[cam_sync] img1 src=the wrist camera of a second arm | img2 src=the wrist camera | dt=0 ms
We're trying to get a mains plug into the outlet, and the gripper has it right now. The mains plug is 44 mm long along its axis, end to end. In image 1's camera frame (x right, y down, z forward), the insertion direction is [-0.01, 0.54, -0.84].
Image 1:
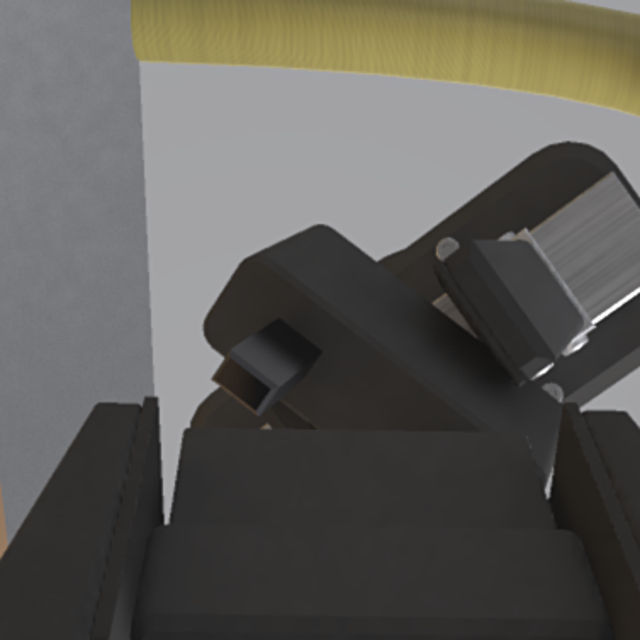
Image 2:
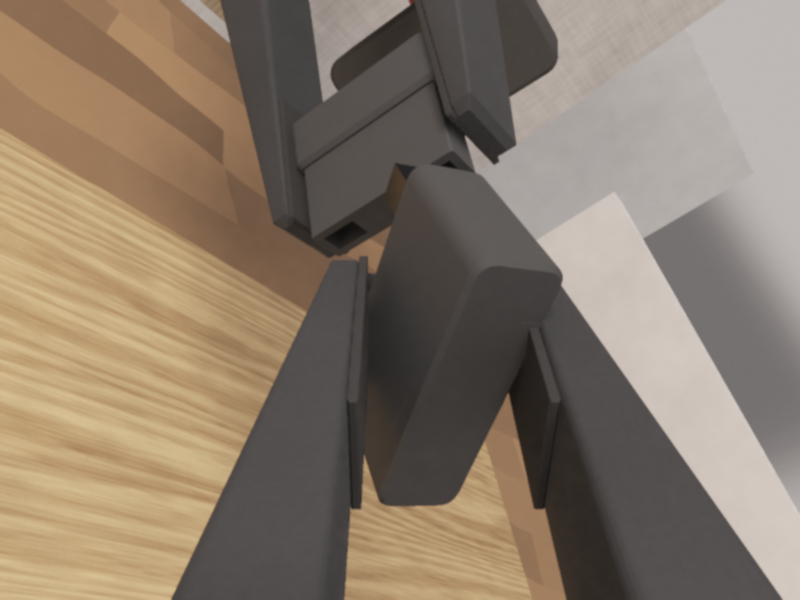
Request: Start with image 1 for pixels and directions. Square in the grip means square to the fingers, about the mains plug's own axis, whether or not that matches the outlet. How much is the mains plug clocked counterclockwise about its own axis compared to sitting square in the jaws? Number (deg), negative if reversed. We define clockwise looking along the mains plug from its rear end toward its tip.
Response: -17
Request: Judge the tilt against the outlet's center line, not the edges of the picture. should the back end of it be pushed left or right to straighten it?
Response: left
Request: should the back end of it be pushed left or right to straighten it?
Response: left
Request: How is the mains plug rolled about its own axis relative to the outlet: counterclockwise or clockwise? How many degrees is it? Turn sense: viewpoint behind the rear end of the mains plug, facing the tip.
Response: counterclockwise, 31 deg
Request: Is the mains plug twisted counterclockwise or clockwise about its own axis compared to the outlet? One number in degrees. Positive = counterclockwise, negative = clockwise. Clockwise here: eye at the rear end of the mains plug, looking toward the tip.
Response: 31
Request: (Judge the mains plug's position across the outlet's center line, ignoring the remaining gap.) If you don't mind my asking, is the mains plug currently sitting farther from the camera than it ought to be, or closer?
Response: farther
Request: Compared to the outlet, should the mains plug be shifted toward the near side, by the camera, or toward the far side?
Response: Toward the near side, 1.5 mm.
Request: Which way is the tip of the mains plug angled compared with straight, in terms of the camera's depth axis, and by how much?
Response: Toward the camera, 13°
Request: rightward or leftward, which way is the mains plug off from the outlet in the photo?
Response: leftward
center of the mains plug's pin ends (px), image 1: (328, 450)
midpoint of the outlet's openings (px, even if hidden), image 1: (353, 468)
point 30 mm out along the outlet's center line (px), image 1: (343, 337)
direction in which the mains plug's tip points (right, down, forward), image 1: [-0.30, 0.34, -0.89]
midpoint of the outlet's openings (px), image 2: (391, 207)
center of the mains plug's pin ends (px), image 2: (381, 235)
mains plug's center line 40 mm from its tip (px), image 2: (455, 381)
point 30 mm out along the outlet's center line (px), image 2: (418, 346)
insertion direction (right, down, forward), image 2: [-0.15, -0.82, 0.55]
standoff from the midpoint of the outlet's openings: 6.2 mm
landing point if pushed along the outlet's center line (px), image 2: (376, 209)
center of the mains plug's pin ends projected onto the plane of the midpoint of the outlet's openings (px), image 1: (330, 482)
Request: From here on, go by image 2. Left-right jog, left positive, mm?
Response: -2.8 mm
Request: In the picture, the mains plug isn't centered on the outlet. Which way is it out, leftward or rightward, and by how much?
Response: Leftward, 2.8 mm
